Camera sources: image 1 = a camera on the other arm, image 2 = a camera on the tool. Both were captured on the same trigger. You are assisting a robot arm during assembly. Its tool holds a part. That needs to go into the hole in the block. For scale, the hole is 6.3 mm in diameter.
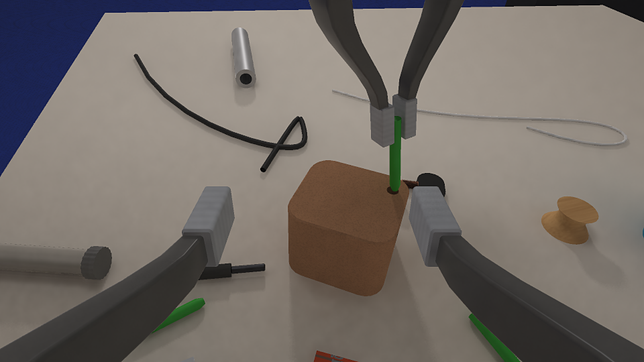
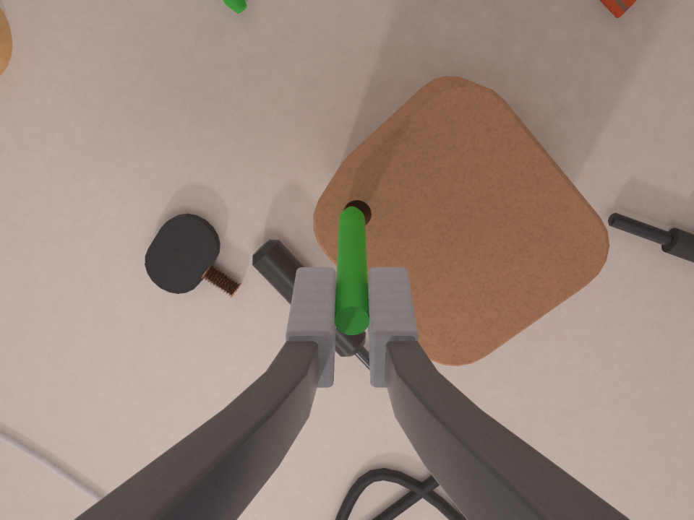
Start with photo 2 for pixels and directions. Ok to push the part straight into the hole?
No. Swing the part's back end 8.1 degrees left and 7.7 degrees to the near side, pivoting on its tip. Move the part 1.2 mm right. Then slide it straight in.
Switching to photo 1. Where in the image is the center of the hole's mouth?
(392, 190)
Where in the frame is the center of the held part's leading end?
(395, 189)
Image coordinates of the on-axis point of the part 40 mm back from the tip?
(395, 119)
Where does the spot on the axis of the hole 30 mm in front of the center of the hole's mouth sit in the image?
(404, 143)
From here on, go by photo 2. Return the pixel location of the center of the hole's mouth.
(357, 214)
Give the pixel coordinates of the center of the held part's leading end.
(351, 213)
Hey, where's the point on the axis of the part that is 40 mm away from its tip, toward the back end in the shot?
(351, 319)
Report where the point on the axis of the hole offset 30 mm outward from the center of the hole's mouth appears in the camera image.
(342, 259)
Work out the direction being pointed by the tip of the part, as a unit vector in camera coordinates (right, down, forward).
[0.00, -0.50, 0.86]
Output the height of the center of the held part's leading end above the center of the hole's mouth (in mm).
0.5 mm
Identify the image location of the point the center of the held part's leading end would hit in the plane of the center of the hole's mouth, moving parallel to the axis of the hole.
(352, 212)
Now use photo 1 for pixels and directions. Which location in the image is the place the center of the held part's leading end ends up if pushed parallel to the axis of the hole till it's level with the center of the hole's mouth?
(394, 190)
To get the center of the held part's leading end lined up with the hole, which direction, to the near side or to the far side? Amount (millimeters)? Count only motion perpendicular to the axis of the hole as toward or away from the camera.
near side, 0.5 mm
